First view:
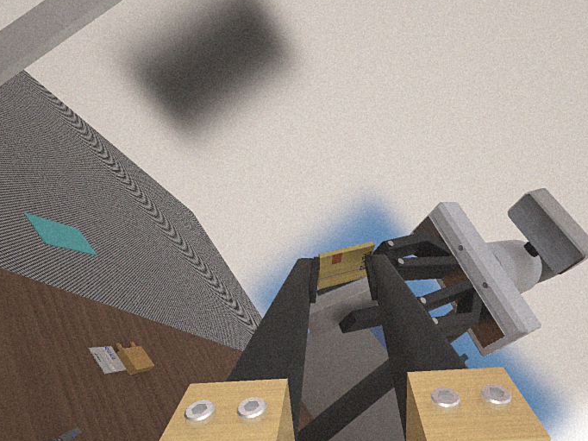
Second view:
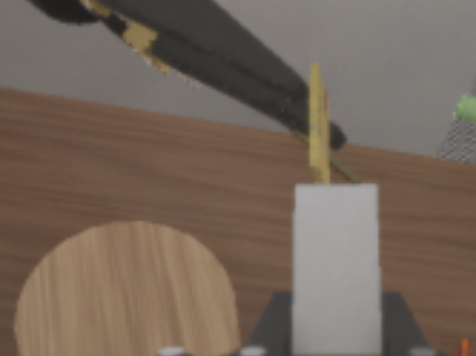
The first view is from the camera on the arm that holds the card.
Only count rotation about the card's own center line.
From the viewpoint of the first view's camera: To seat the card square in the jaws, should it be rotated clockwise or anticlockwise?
Clockwise
